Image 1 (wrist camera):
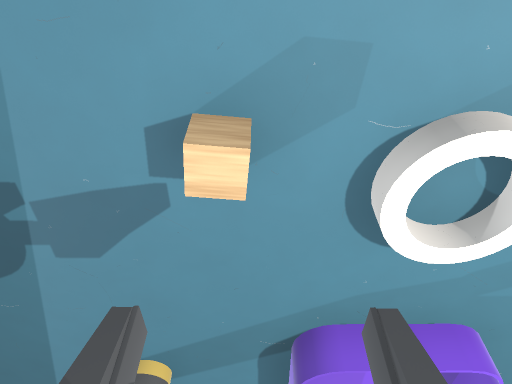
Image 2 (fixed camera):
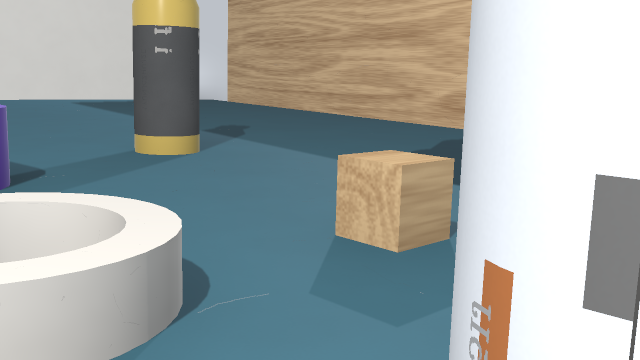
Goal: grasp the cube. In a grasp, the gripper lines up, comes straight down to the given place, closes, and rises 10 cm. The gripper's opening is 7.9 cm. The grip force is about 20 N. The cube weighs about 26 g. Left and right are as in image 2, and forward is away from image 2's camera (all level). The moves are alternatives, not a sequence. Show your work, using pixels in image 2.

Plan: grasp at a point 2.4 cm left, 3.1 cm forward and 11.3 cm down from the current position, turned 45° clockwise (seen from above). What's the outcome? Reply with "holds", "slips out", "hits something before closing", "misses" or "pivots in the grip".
Open fingertips: (218, 198) and (390, 201)
Their height above the table: 1.3 cm
Way in: a finger hits the cube at (399, 154).
Answer: hits something before closing

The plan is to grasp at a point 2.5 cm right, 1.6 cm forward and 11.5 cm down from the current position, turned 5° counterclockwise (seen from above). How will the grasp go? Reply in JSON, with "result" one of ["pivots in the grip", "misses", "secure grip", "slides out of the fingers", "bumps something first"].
Open fingertips: (369, 231) and (456, 202)
Their height above the table: 1.0 cm
Way in: clear.
The fingers overlap it by 2.5 cm from their tips.
Width at the pads: 3.5 cm
Once gripped, the pads press on it head-on.
Weight: about 26 g
Center of mass: (394, 197), 1.1 cm horizontally from the middle of where it's gripped
The pads can hold that.
Answer: {"result": "secure grip"}
